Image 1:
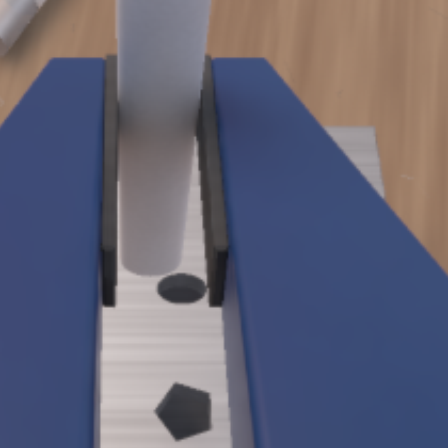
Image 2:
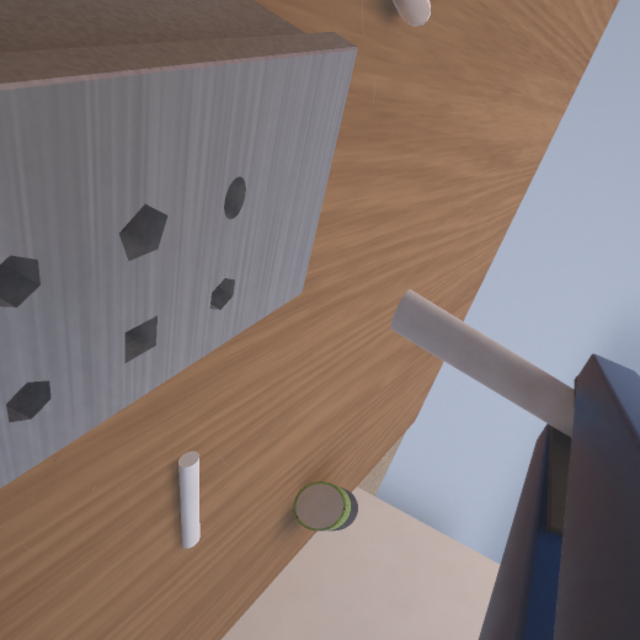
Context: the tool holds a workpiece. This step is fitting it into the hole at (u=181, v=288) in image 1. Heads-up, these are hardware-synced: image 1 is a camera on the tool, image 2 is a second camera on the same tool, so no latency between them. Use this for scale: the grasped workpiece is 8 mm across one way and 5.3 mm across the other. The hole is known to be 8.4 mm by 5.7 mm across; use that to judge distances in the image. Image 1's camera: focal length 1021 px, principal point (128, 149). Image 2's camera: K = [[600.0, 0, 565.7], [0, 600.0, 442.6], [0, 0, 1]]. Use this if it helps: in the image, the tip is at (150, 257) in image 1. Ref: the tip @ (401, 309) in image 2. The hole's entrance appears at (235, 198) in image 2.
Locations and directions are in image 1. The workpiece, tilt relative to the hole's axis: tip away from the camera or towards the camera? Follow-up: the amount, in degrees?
1° away
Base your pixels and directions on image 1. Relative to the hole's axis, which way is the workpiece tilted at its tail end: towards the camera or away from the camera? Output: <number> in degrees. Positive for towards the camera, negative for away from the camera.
1
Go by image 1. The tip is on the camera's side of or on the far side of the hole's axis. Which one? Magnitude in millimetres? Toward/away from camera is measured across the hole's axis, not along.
13 mm to the camera's side
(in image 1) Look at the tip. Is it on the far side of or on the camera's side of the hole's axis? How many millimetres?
13 mm to the camera's side
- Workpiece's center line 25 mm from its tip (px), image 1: (155, 162)
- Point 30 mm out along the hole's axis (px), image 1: (191, 201)
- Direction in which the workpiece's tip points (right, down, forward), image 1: [0.00, 0.51, 0.86]
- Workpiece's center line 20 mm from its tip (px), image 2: (506, 373)
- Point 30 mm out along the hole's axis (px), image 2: (383, 285)
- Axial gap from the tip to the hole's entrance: 38 mm
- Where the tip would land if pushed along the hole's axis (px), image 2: (186, 184)
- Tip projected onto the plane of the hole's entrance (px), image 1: (146, 361)
